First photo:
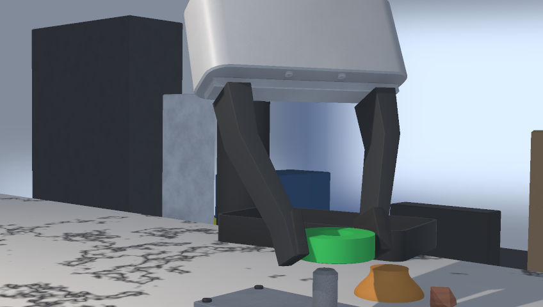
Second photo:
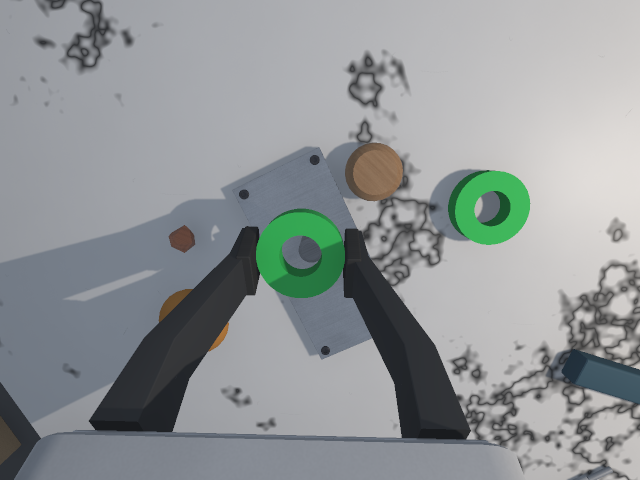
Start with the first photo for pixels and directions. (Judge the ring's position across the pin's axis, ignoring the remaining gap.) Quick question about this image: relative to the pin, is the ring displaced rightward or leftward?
It's displaced rightward.
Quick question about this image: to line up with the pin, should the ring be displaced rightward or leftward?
It should be displaced leftward.
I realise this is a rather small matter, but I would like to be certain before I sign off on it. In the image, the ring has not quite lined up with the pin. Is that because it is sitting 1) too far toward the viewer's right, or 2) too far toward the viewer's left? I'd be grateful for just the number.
1
